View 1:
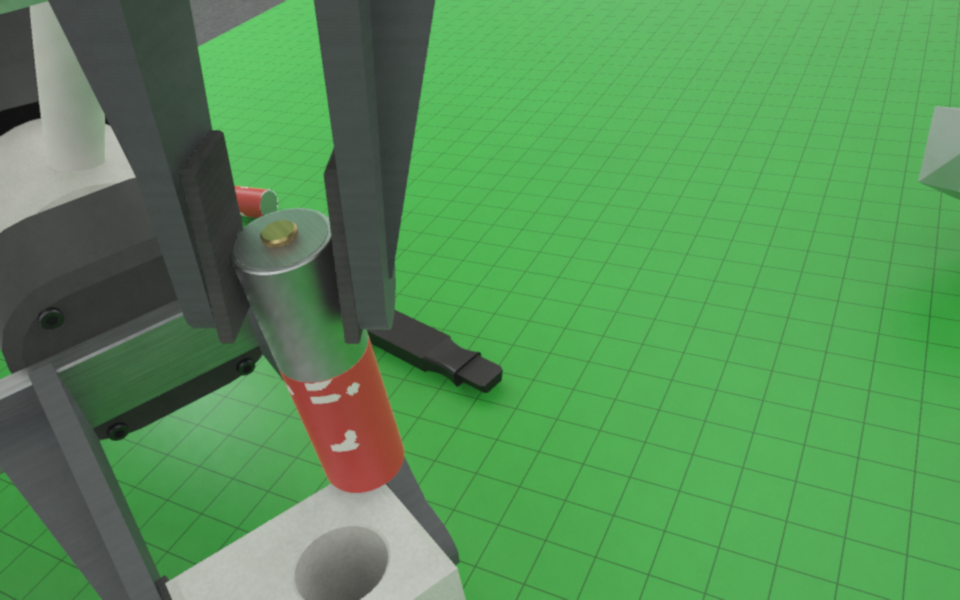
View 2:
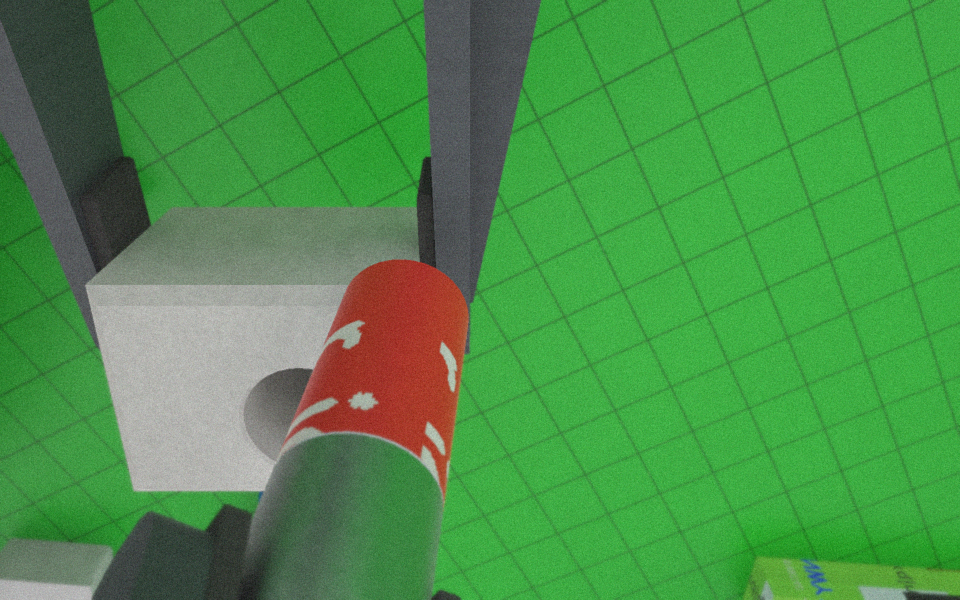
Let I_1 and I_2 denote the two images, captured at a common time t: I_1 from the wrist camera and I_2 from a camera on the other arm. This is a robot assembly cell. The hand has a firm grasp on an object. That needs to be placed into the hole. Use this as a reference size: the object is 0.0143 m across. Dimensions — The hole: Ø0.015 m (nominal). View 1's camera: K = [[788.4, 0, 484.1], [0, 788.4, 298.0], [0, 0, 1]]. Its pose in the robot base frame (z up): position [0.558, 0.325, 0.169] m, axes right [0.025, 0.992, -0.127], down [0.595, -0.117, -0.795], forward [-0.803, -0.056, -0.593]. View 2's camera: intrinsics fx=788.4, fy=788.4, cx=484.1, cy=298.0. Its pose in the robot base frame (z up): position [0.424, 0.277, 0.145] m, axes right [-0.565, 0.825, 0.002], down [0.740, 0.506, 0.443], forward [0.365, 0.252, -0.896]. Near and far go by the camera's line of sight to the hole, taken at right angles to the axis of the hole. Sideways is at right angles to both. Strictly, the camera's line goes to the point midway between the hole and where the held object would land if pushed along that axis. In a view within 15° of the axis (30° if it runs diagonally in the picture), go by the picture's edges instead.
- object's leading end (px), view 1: (365, 459)
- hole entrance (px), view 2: (304, 422)
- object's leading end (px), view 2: (405, 313)
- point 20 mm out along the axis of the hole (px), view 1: (306, 477)
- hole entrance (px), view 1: (340, 563)
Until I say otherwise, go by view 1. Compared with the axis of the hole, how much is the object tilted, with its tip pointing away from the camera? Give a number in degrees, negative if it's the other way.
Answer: +6
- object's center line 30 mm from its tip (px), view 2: (353, 512)
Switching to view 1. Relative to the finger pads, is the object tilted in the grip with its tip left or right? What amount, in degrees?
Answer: right, 7 deg
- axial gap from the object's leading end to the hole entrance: 1.2 mm
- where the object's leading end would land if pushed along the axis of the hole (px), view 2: (406, 308)
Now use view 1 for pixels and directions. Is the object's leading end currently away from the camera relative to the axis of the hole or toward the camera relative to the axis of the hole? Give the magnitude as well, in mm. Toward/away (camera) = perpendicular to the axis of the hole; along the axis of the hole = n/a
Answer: away, 18.1 mm
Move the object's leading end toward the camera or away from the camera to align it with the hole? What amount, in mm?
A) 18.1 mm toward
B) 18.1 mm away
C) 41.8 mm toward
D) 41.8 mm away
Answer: A
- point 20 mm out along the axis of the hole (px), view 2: (262, 537)
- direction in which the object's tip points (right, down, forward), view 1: [0.13, 0.73, 0.67]
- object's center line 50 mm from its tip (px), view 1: (280, 237)
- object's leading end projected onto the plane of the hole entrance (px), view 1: (366, 464)
